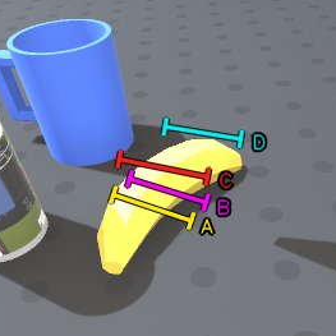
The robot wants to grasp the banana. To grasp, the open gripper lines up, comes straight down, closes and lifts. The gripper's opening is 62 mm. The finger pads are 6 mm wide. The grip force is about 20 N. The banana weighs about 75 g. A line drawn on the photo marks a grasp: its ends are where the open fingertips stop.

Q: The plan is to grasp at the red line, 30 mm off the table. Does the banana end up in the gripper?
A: No
